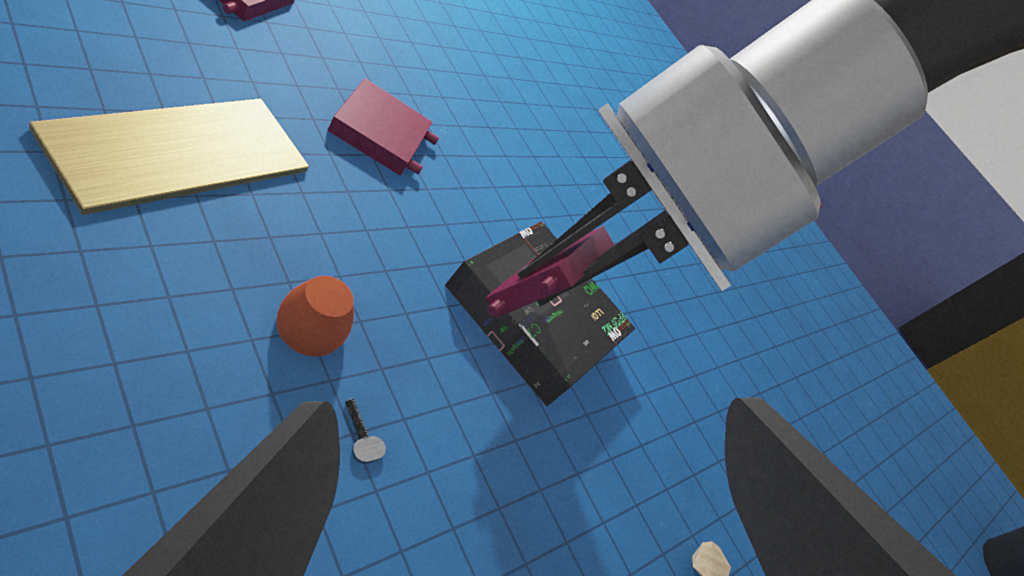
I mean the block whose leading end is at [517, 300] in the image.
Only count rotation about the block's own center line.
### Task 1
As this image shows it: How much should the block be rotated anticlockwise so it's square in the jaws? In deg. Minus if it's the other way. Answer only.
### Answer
6
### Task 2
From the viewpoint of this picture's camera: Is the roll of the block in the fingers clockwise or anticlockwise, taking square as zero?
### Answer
clockwise
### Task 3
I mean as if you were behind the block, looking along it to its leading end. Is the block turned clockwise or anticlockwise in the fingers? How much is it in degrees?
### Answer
anticlockwise, 6°
